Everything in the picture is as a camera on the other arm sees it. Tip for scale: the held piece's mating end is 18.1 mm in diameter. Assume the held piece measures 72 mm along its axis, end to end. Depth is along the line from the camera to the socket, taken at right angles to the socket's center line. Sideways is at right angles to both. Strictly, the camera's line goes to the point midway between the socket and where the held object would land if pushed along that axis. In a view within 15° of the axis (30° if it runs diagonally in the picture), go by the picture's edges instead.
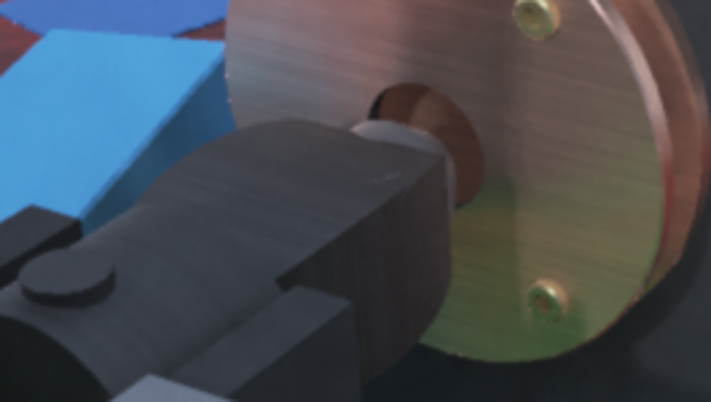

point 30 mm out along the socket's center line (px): (284, 247)
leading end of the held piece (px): (422, 164)
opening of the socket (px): (425, 148)
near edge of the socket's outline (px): (467, 117)
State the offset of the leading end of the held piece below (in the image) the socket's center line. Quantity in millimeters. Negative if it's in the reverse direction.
1.6
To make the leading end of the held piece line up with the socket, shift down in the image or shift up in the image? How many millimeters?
1.6 mm up
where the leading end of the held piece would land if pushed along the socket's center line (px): (425, 163)
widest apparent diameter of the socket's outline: 142 px
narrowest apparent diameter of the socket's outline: 101 px
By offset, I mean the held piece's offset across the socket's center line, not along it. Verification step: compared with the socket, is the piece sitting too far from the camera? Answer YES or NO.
YES
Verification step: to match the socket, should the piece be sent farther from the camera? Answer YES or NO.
NO
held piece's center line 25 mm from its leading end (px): (307, 247)
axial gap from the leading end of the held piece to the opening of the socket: 0.5 mm
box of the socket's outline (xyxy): [367, 82, 484, 211]
